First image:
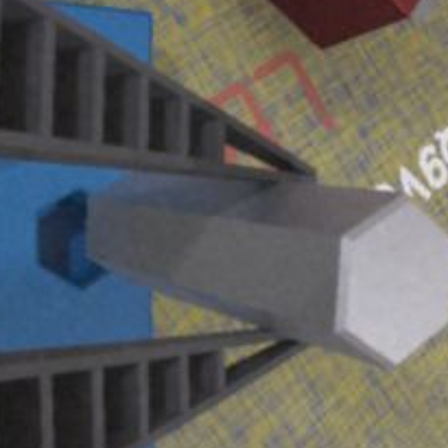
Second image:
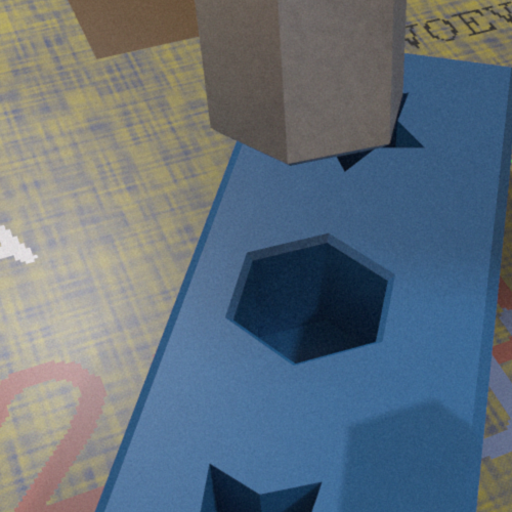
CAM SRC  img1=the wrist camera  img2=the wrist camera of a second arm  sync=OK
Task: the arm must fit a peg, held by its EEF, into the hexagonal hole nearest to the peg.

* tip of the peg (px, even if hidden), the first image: x=130, y=226
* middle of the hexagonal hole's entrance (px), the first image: x=80, y=237
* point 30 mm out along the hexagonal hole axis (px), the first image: x=124, y=232
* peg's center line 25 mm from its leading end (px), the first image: x=187, y=238
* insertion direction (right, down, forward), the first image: [-0.53, 0.02, 0.85]
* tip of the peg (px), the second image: x=309, y=116
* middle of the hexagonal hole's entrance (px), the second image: x=312, y=295
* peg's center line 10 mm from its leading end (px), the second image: x=306, y=35
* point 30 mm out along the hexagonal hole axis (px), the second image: x=311, y=132
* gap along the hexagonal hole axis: 33 mm
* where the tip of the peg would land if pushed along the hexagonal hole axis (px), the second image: x=310, y=300
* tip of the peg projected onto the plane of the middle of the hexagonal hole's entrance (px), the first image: x=80, y=233

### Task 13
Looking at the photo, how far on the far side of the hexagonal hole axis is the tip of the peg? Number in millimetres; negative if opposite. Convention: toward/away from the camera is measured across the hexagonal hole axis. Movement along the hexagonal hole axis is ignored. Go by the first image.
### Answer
0

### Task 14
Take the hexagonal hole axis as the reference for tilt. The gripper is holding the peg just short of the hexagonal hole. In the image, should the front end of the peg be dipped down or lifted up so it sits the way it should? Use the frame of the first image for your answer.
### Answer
down

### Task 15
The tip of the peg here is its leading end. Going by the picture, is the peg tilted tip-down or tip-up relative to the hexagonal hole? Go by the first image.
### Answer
tip-up

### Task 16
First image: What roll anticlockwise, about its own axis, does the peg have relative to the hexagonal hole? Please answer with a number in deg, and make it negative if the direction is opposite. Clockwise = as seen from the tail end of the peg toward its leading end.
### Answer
0

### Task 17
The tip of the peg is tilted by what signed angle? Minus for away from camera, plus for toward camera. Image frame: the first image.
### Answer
+2°

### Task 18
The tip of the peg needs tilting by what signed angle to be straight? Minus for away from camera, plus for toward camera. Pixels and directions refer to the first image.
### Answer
-2°

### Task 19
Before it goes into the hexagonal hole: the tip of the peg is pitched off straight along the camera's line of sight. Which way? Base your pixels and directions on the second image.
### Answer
Toward the lens

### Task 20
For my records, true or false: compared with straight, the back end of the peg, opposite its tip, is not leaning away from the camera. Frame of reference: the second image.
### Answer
False
